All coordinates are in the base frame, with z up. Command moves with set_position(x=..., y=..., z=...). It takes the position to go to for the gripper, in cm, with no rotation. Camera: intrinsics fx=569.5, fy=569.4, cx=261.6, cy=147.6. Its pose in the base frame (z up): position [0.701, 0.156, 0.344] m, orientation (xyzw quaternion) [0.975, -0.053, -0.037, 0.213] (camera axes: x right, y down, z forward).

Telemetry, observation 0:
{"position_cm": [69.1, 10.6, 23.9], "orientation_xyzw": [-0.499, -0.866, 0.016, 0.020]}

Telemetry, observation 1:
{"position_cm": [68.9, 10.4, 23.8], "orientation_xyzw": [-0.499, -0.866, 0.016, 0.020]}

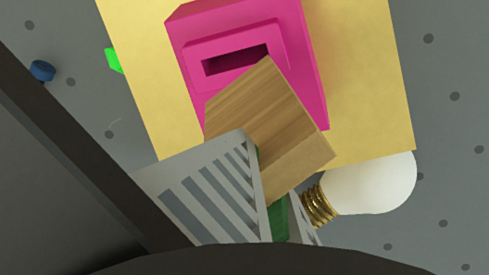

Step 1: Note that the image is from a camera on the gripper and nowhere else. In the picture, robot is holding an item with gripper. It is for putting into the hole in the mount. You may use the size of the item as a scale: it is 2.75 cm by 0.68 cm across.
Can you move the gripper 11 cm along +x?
set_position(x=79.9, y=10.4, z=23.8)
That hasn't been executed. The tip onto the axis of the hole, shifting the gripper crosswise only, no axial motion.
set_position(x=68.3, y=10.3, z=23.8)
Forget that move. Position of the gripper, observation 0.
[69.1, 10.6, 23.9]
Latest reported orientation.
[-0.499, -0.866, 0.016, 0.020]
